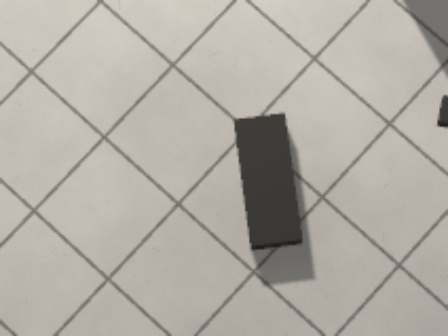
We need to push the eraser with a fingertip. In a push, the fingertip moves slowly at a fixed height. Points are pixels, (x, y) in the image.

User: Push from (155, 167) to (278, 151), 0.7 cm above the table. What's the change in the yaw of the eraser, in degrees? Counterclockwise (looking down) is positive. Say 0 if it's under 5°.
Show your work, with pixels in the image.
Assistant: In the image, it goes mostly right.
The center of mass is at (267, 181).
The push's line passes above the center of mass.
Pushing right, above the center of mass, turns it clockwise.
Answer: -42
